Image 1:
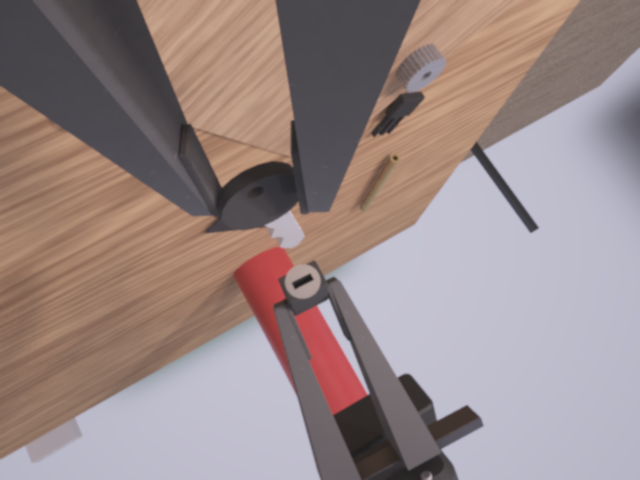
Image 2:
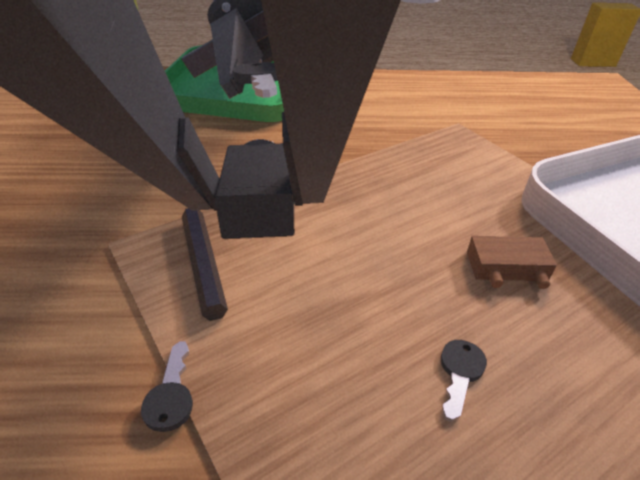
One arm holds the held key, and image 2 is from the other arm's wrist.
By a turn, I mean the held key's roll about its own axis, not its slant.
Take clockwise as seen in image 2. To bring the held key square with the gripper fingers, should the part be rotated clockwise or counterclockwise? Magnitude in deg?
26° counterclockwise

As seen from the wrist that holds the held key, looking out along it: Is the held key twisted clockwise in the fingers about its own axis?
no
